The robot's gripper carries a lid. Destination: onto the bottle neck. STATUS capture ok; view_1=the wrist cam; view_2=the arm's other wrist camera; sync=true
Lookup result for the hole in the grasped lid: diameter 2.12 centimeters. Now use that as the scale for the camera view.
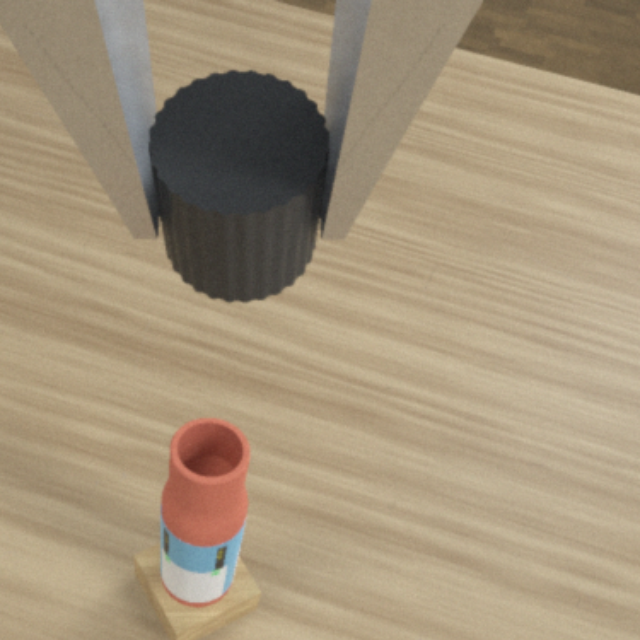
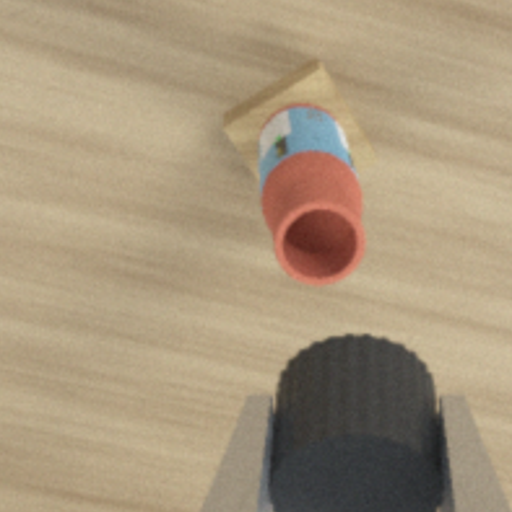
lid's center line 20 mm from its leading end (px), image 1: (238, 142)
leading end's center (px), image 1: (240, 237)

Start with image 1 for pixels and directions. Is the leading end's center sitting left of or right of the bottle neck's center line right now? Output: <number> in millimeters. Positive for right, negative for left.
1.2

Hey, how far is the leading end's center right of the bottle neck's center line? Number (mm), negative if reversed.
1.2

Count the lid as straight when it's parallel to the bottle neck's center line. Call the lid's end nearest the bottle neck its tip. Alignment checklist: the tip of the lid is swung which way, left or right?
right

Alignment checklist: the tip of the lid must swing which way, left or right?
left
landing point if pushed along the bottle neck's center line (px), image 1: (215, 449)
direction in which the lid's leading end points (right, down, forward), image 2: [0.00, -0.59, 0.81]
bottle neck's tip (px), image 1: (210, 449)
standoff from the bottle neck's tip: 61.1 mm
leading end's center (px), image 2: (355, 392)
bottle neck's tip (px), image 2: (320, 244)
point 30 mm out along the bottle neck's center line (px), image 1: (219, 364)

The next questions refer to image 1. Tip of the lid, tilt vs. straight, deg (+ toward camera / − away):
-14°

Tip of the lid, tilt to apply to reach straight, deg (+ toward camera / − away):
14°
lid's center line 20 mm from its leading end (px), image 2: (355, 492)
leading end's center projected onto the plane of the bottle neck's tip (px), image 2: (326, 244)
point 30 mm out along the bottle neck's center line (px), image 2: (331, 306)
